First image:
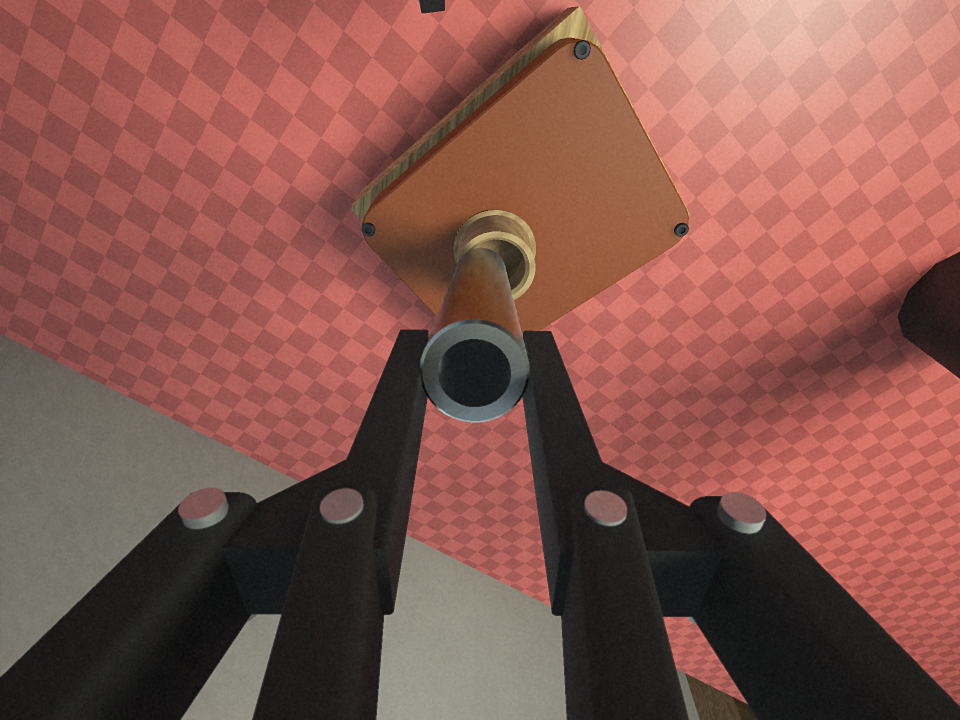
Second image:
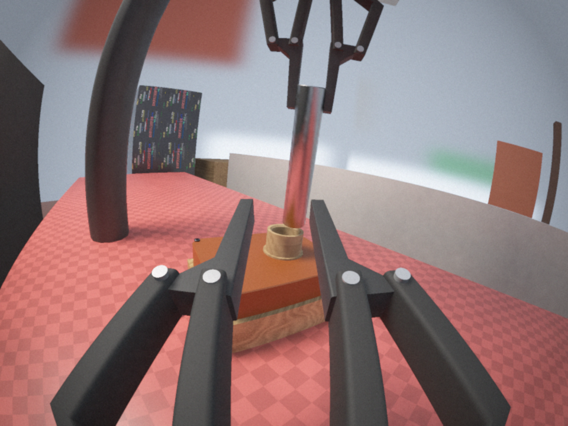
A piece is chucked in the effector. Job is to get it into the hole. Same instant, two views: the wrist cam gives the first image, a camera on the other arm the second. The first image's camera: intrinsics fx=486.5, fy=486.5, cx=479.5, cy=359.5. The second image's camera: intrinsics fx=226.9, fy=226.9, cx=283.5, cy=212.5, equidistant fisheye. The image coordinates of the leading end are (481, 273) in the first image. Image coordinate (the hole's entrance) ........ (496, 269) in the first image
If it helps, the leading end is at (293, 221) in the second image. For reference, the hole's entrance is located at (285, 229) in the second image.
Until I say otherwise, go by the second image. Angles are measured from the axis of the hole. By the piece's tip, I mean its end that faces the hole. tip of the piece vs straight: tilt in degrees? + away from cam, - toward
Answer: +16°
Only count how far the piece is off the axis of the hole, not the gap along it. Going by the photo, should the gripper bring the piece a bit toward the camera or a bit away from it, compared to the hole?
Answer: A bit away from the camera, 2.8 mm.
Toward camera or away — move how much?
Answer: 2.8 mm away from the camera.
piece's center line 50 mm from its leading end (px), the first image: (479, 302)
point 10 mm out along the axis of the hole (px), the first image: (496, 281)
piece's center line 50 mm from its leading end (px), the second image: (301, 163)
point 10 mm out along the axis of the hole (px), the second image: (287, 218)
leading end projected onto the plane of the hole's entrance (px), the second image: (292, 231)
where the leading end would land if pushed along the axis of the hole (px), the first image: (480, 263)
